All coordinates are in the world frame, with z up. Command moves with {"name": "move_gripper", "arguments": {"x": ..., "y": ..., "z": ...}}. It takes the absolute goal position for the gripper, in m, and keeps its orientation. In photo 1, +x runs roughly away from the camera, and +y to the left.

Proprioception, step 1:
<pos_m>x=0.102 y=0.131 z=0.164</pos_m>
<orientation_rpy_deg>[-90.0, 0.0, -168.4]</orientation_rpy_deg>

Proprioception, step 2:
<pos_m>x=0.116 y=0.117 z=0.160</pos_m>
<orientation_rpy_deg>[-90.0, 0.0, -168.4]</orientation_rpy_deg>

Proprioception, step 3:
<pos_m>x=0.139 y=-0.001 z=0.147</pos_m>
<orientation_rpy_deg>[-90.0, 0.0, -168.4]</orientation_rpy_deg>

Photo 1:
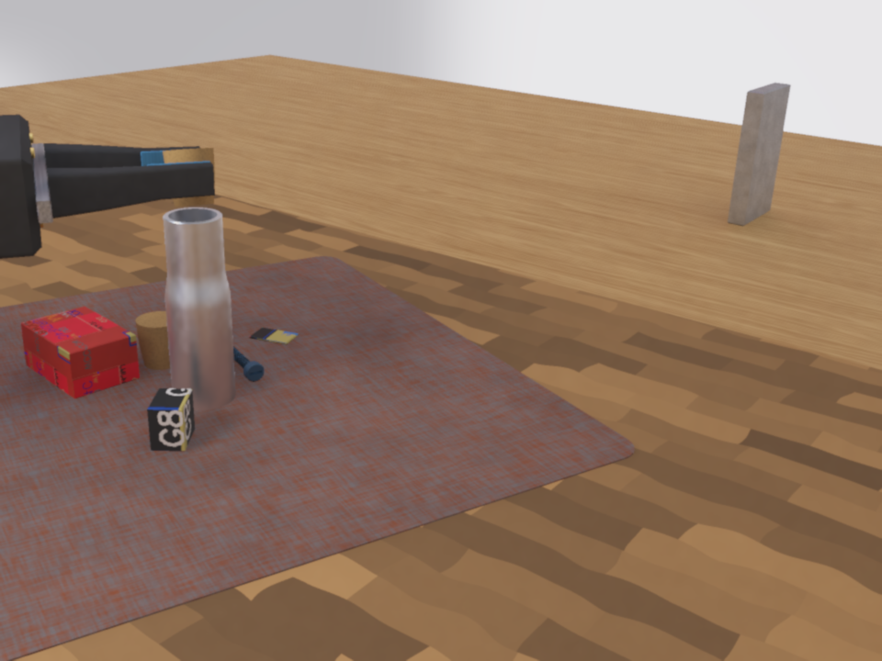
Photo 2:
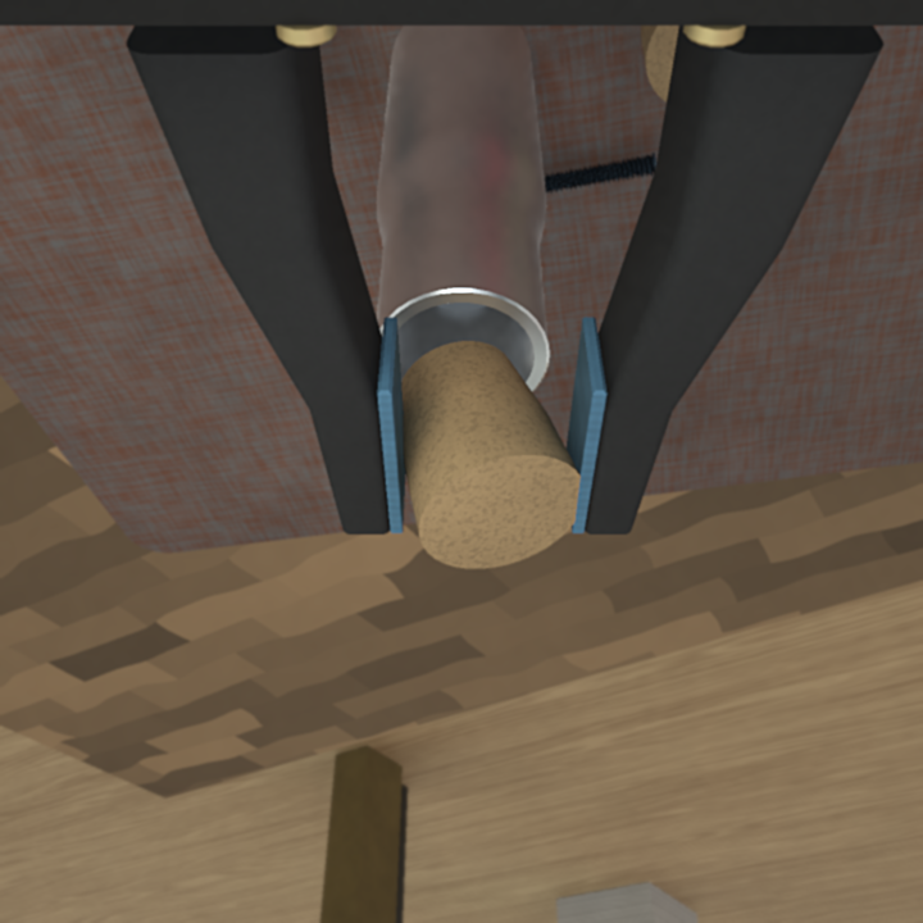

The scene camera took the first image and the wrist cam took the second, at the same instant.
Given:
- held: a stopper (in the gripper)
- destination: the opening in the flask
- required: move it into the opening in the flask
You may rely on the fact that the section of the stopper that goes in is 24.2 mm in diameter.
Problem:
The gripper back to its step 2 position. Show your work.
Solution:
Now at x=0.139 y=-0.001 z=0.147
Move by x=-0.023 y=0.118 z=0.013
x: 0.139 - 0.023 = 0.116
y: -0.001 + 0.118 = 0.117
z: 0.147 + 0.013 = 0.160
So: {"name": "move_gripper", "arguments": {"x": 0.116, "y": 0.117, "z": 0.160}}
